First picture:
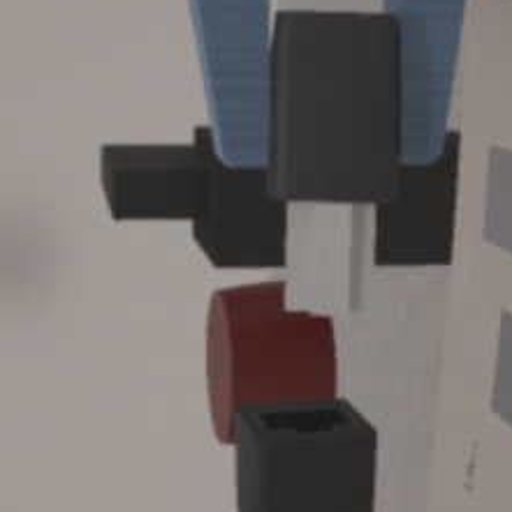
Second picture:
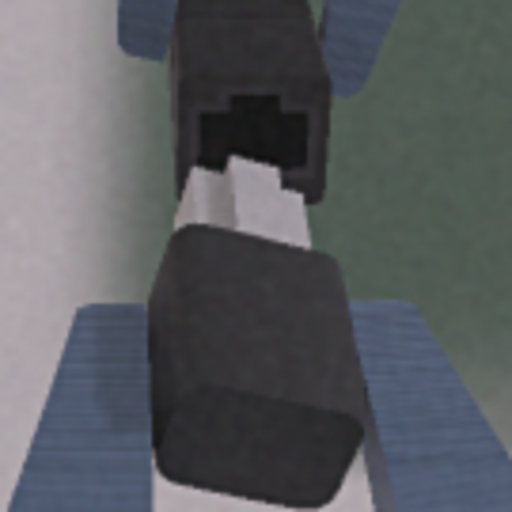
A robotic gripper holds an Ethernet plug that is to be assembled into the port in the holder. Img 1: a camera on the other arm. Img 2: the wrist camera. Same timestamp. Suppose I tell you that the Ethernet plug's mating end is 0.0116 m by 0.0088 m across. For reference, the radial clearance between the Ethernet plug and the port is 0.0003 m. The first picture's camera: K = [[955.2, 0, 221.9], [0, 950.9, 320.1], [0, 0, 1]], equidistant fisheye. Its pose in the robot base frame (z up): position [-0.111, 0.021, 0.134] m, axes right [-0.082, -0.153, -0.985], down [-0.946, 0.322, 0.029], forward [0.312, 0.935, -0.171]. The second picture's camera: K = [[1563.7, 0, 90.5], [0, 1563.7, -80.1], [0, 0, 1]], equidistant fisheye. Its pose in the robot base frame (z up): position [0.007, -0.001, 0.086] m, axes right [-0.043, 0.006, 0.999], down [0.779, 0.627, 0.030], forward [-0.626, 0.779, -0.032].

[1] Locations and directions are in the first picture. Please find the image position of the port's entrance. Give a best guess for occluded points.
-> (304, 418)
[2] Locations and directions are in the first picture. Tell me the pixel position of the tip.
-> (327, 307)
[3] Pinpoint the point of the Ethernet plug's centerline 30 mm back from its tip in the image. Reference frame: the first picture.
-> (333, 86)
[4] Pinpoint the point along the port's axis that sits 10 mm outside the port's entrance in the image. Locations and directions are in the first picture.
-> (305, 350)
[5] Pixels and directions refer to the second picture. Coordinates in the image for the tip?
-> (237, 206)
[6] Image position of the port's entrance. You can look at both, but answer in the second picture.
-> (253, 141)
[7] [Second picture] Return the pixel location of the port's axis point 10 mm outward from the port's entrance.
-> (260, 184)
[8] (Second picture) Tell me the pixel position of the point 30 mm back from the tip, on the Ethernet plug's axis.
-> (253, 379)
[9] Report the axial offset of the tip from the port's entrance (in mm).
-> 16.3 mm
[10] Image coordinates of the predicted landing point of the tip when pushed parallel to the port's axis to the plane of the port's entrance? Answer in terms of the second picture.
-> (228, 133)
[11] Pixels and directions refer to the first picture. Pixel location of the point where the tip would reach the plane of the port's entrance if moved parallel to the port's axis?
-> (325, 419)
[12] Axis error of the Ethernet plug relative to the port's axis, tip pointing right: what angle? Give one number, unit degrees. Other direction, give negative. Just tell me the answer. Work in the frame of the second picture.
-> 1
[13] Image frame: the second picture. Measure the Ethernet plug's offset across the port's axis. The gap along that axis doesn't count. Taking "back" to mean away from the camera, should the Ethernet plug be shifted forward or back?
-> back
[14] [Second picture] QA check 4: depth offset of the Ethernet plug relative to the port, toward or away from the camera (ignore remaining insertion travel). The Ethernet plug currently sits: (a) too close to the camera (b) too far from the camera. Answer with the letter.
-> a
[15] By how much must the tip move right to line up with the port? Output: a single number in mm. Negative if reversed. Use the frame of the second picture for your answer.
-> 2.6
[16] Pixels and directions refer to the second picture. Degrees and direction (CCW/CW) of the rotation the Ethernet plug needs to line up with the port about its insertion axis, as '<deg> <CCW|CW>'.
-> 15 CCW
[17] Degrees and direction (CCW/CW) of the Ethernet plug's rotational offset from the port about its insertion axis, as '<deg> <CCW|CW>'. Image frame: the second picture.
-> 15 CW
